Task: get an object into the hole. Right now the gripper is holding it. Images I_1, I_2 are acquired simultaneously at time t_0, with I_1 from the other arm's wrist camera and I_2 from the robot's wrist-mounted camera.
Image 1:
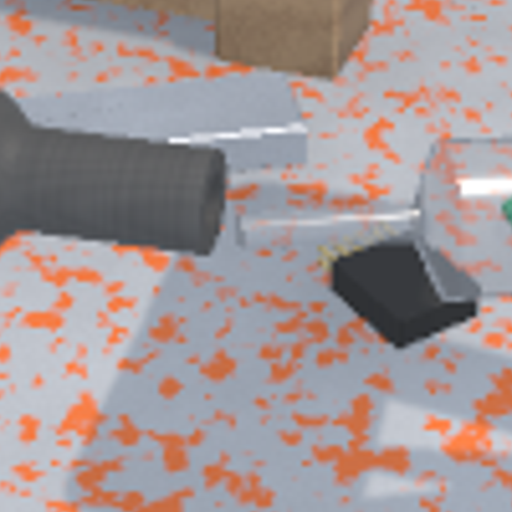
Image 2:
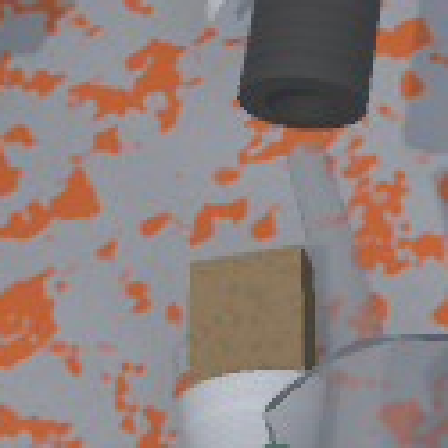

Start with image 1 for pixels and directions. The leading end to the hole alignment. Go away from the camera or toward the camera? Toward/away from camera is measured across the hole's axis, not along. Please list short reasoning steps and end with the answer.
Image 1: leading end at (240, 232), hole at (213, 202)
Image 2: leading end at (305, 148), hole at (302, 104)
Let g be the gap along the axis, d the offset away from image 1's camera, and s the offset downward in image 1
s ≈ 2.8 mm
In image 1 it looks 3.2 mm out along the axis: 0.98 g + 0.22 d = 3.2
In image 2 it looks 0.8 mm across the axis (right is positive): 0.94 d - 0.35 s = 0.8
Solving: g = 2.8 mm, d = 1.9 mm
Answer: Toward
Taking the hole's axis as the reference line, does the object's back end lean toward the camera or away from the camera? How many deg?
Away, 19°
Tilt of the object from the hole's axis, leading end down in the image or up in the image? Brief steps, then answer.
Leading end at (240, 232)
20 mm back along its center line: (424, 221)
If it were straight, that would be at (428, 256)
The difference has a component of 34.5 px up in the image
At about 9.47 px/mm, that's 34.5 / 9.47 = 3.6 mm
Its back end leans asin(3.6 / 20) = 10° that way, so its leading end points down in the image
Answer: Down
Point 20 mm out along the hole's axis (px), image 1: (403, 226)
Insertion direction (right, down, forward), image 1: [-0.98, -0.12, 0.13]
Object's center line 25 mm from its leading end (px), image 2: (379, 416)
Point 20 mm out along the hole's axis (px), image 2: (268, 327)
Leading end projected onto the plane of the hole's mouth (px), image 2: (309, 119)
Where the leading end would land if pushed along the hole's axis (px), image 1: (214, 229)
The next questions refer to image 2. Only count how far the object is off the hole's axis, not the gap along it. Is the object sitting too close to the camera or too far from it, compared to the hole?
Too far
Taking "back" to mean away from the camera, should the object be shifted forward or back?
forward
